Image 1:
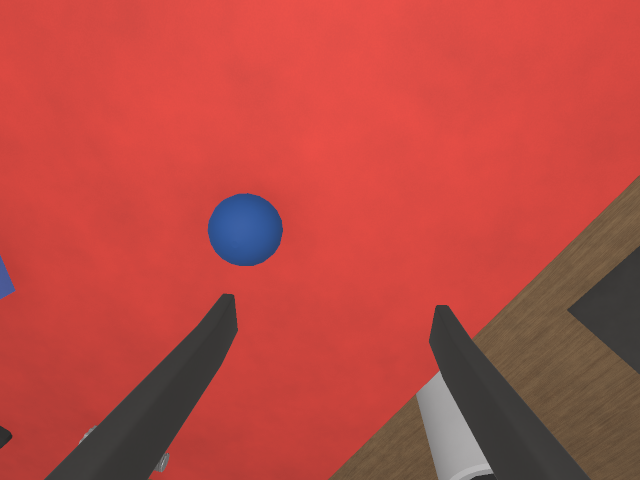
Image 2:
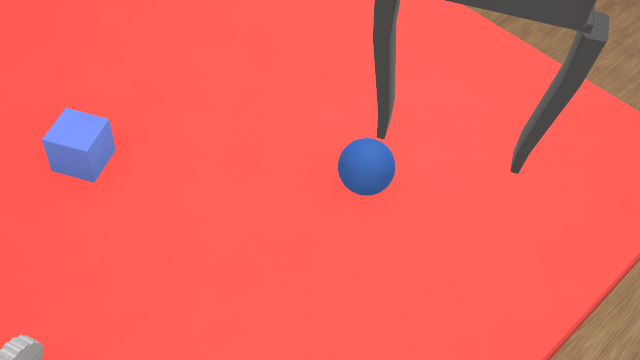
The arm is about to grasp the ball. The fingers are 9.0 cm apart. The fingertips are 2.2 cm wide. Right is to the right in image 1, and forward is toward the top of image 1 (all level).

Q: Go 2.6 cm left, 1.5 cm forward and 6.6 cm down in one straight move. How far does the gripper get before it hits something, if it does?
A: About 4.6 cm
